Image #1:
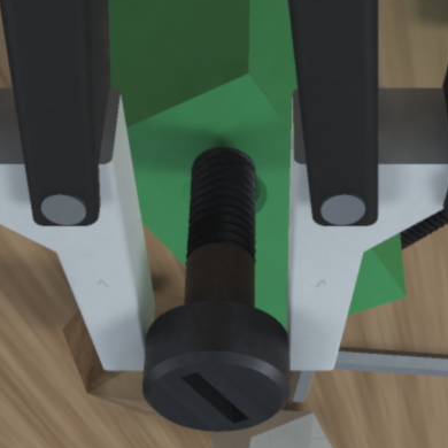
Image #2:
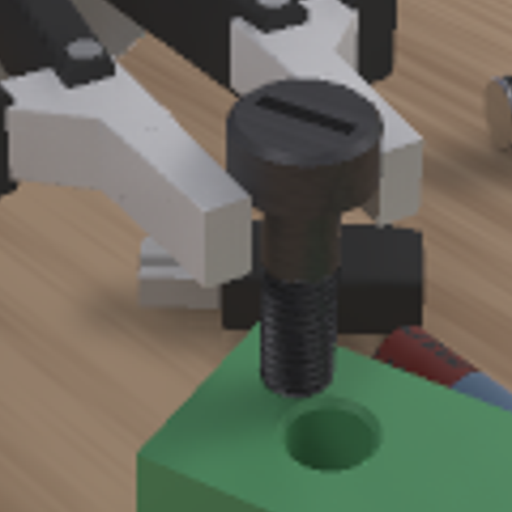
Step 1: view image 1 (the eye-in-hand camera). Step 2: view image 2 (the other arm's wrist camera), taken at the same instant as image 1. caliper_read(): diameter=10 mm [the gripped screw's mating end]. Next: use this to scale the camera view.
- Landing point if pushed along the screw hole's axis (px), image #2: [296, 392]
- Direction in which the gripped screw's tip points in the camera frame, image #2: [-0.05, 0.89, 0.45]

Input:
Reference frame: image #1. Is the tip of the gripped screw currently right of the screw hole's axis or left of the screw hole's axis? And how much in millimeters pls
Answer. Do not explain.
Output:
0 mm

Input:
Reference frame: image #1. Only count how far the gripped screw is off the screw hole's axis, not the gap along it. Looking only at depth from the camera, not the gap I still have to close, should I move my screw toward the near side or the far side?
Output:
Toward the far side.

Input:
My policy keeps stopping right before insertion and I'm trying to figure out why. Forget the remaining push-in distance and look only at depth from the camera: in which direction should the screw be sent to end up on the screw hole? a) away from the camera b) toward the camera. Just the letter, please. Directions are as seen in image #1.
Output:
a
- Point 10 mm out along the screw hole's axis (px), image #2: [332, 372]
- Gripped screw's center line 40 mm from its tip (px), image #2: [305, 119]
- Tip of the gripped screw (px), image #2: [297, 375]
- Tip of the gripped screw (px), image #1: [223, 168]
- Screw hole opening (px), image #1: [224, 194]
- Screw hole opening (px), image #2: [329, 432]
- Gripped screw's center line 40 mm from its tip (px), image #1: [216, 394]
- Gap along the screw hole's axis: 3 mm
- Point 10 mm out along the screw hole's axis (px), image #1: [223, 242]
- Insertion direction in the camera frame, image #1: [0.00, -0.83, 0.55]
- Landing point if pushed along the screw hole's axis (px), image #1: [224, 154]

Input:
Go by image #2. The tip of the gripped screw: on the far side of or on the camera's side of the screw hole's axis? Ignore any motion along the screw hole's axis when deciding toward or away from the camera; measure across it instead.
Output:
Far side

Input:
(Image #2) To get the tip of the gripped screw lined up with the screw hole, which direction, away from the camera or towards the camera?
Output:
Towards
